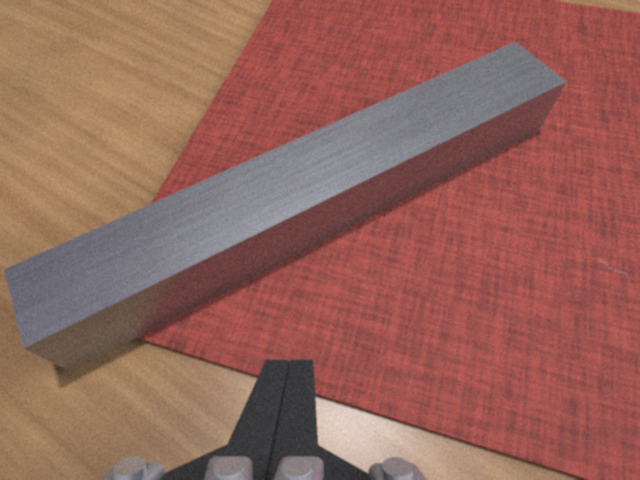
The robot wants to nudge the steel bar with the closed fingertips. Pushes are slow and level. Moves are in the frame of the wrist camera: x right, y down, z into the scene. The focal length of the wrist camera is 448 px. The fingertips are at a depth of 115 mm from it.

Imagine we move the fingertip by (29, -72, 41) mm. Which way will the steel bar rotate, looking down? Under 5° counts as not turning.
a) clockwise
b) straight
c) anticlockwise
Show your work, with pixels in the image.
The push goes from (290, 400) to (380, 152).
In the image, it goes mostly up.
The center of mass is at (319, 187).
The push's line passes right of the center of mass.
Pushing up, right of the center of mass, turns it counterclockwise.
Answer: c
